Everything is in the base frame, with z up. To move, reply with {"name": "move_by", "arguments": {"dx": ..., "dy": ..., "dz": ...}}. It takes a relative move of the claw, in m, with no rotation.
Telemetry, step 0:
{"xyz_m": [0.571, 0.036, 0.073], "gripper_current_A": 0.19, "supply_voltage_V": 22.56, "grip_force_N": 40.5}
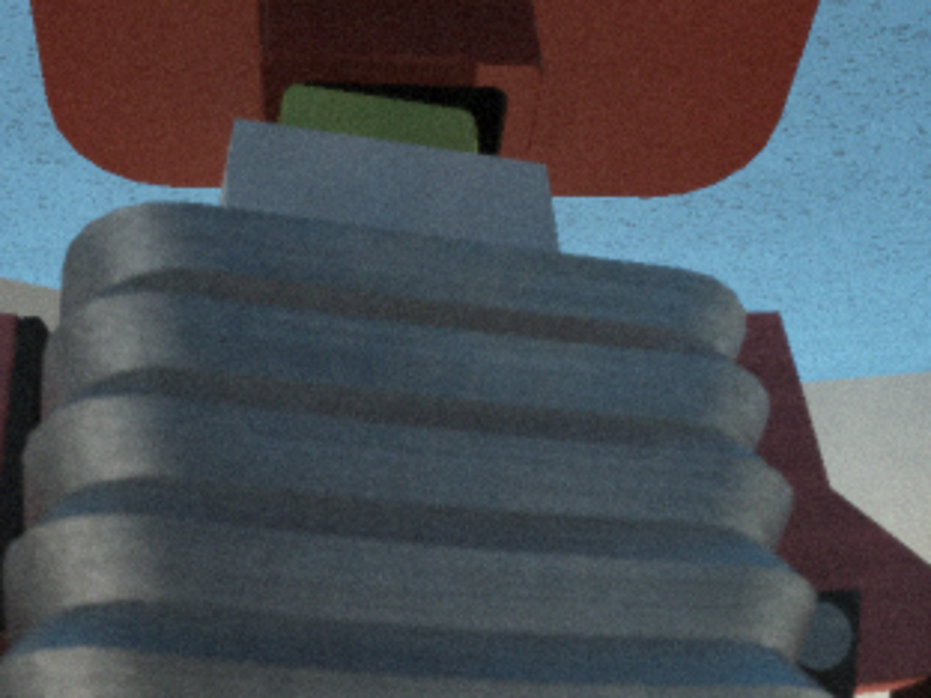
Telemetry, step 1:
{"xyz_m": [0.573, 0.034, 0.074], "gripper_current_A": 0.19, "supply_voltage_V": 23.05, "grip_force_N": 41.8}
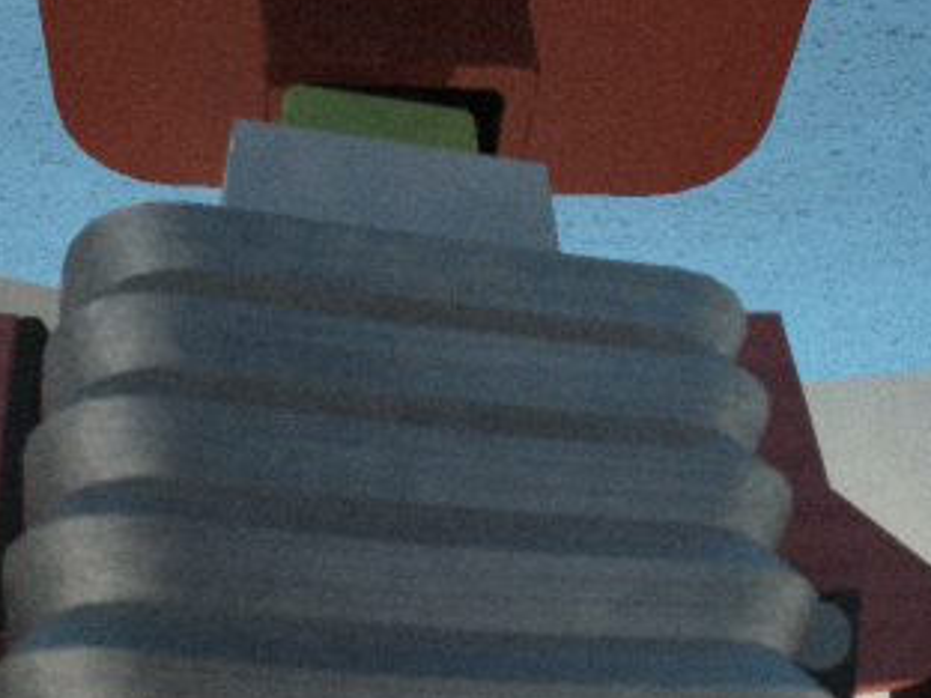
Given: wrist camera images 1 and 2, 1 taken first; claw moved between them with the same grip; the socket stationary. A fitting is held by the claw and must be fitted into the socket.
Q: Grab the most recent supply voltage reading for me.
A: 23.05 V
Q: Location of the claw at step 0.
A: [0.571, 0.036, 0.073]
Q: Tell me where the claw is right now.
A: [0.573, 0.034, 0.074]
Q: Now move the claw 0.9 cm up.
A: {"name": "move_by", "arguments": {"dx": 0.000, "dy": 0.000, "dz": 0.009}}
